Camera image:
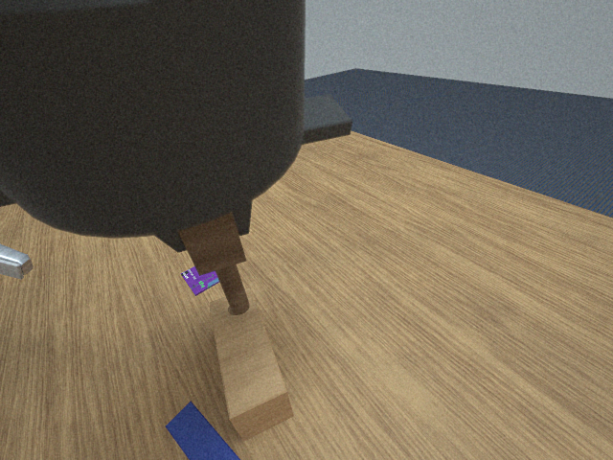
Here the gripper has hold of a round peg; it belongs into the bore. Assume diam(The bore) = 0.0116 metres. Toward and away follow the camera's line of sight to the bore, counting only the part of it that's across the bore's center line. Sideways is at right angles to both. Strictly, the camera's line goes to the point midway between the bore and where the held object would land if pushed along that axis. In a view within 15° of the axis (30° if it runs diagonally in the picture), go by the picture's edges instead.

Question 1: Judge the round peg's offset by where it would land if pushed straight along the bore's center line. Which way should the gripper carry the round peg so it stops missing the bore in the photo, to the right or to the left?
It should carry it to the left.
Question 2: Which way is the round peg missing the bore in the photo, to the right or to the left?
It's missing it to the right.
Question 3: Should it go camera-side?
No.
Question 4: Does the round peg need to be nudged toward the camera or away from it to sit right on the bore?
Away from it
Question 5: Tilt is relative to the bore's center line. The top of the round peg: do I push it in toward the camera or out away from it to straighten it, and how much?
Out away from the camera, 2.9 degrees
